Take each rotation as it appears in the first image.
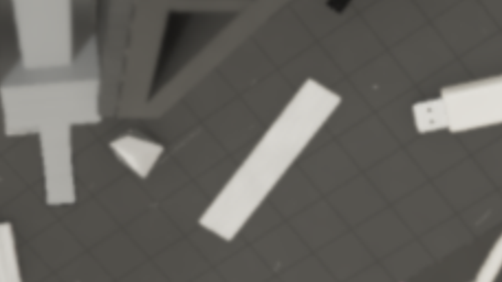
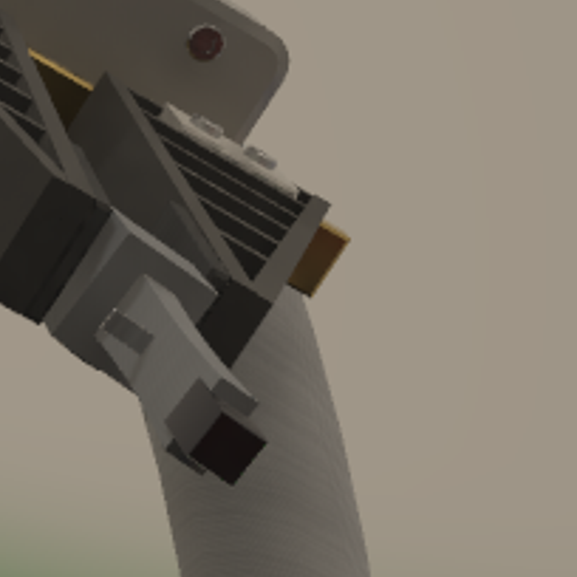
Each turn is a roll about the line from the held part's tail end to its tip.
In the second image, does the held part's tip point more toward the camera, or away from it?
Toward
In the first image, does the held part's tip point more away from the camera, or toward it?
Away
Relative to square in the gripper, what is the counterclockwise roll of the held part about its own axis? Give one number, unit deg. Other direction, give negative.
5
